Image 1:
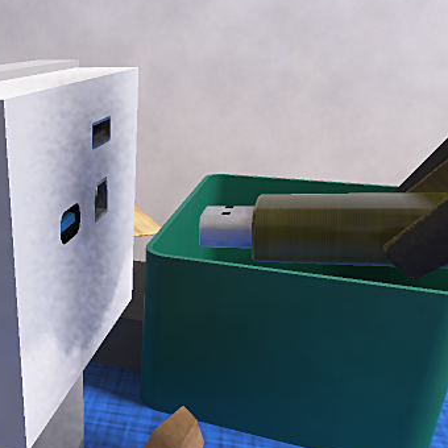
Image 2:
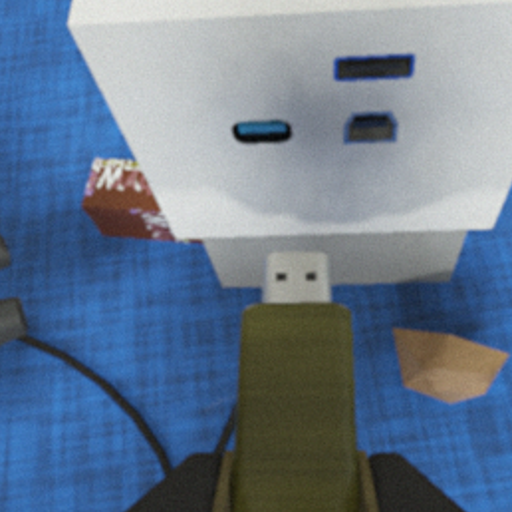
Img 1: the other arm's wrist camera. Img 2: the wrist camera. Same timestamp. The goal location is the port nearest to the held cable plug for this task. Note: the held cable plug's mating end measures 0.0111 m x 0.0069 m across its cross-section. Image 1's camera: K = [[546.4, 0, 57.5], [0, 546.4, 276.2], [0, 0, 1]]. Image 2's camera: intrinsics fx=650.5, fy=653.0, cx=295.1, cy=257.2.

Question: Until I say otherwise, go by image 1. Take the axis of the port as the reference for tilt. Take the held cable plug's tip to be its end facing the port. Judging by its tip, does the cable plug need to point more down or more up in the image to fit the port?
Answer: up

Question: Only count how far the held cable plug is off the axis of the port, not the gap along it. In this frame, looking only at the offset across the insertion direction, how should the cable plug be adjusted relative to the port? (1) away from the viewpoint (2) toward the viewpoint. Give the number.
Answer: 2

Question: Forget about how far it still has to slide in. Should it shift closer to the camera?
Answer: Yes

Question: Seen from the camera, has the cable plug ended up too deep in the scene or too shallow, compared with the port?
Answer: Too deep

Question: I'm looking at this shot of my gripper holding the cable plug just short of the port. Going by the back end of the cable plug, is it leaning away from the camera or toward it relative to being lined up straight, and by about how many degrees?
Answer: Toward the camera, 2°

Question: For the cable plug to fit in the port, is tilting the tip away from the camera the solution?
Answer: No

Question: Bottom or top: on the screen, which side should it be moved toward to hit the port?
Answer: bottom

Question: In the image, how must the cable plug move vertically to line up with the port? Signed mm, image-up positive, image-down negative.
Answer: -2.4 mm

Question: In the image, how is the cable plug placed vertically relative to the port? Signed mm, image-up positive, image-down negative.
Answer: +2.4 mm
